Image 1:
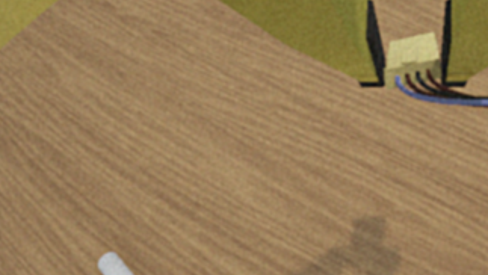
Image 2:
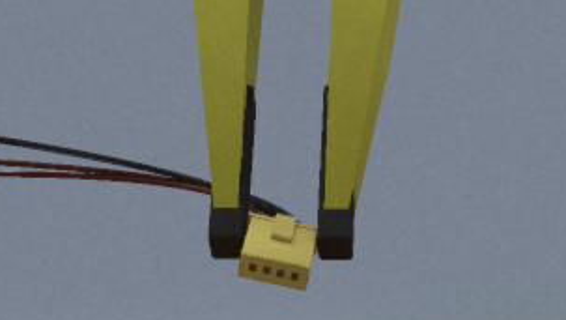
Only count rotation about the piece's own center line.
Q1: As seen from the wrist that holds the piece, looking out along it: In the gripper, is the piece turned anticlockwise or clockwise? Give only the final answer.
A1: anticlockwise
